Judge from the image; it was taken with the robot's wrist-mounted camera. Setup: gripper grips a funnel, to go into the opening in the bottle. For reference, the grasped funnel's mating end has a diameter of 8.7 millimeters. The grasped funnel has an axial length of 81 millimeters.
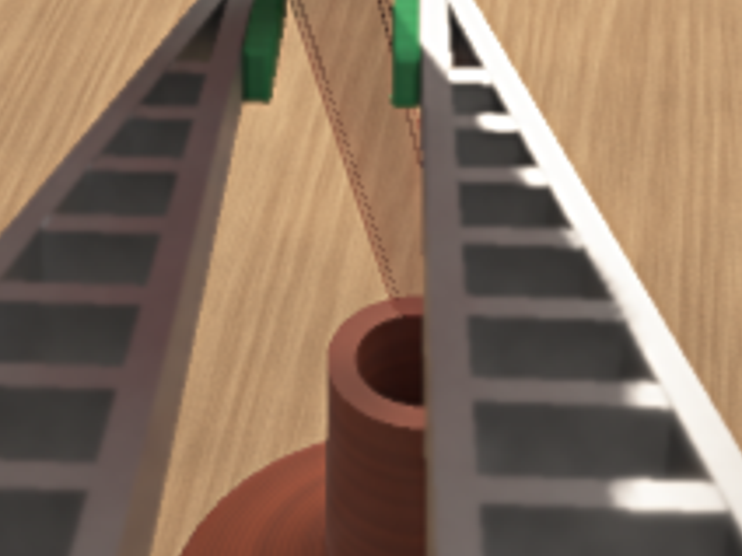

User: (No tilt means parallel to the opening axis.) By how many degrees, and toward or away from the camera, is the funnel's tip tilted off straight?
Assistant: 4.5 degrees, toward the camera.
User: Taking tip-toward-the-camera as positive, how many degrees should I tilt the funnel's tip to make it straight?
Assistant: -4.5 degrees
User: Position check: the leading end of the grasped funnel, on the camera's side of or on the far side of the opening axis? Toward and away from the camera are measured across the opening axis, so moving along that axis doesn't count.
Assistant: Camera's side
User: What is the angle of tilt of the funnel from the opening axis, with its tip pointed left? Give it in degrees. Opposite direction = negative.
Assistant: -15.5
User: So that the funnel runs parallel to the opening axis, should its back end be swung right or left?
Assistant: Right
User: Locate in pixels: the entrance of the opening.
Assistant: [422, 359]
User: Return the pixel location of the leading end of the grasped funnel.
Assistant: [425, 294]
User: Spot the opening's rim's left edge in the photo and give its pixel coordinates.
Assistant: [355, 355]
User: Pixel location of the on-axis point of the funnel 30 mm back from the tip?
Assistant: [346, 24]
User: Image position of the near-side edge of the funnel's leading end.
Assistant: [423, 316]
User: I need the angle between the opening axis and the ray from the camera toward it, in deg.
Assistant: 47.1 deg
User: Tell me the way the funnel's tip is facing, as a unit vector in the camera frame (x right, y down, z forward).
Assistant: [0.25, 0.87, 0.43]
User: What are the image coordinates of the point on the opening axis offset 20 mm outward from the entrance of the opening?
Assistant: [429, 200]
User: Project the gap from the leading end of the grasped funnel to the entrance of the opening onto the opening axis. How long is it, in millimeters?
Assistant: 10.3 mm
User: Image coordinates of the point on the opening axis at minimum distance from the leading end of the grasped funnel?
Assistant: [425, 280]
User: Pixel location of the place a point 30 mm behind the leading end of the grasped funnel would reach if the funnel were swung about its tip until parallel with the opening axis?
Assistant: [437, 30]
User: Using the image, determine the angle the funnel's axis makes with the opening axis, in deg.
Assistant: 16.1 deg
